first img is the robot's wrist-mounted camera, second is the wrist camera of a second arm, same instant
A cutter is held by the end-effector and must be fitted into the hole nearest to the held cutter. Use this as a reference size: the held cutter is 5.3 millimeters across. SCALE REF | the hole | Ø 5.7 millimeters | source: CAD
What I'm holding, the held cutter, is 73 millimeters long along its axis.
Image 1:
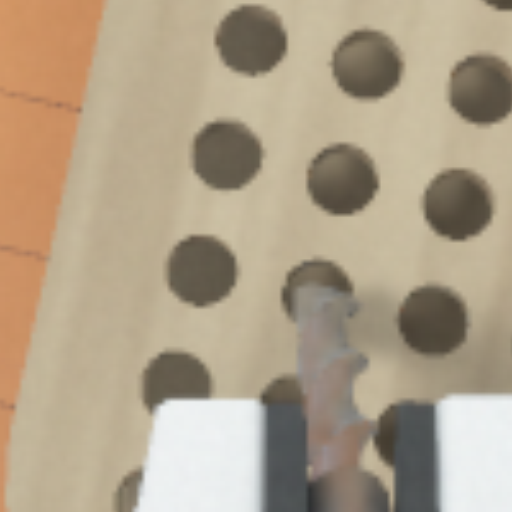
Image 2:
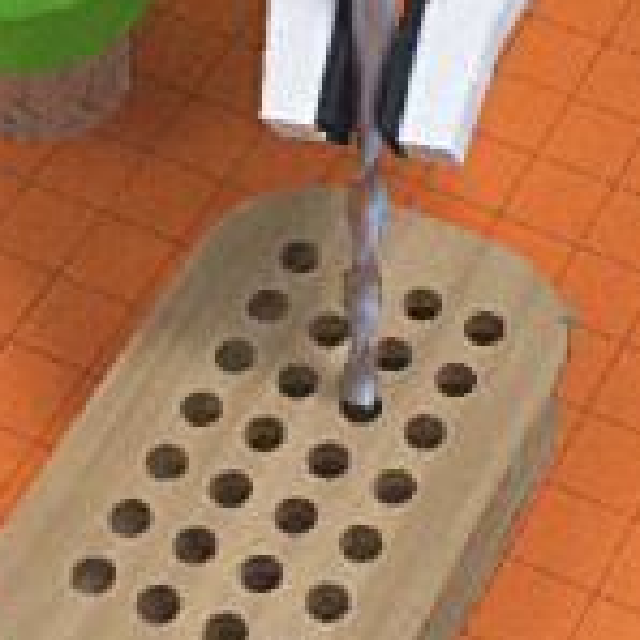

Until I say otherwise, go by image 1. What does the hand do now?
Swing the cutter's top 2° left and 24° up in the image, pivoting on its leading end. Shift the cutter 0.7 mm left and 0.6 mm up in the image. Then slide it straight in.
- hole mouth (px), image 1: [317, 295]
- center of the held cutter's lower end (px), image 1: [326, 301]
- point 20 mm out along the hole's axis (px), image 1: [313, 267]
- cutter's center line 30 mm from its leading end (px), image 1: [340, 441]
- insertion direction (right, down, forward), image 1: [0.00, 0.05, 1.00]
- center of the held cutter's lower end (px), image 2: [356, 399]
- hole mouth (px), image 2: [360, 406]
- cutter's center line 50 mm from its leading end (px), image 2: [373, 48]
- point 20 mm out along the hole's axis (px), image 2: [358, 318]
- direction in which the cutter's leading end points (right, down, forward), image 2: [-0.06, 0.83, 0.56]
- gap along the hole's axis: 0.8 mm
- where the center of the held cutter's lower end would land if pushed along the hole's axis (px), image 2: [357, 402]
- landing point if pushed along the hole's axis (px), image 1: [326, 302]
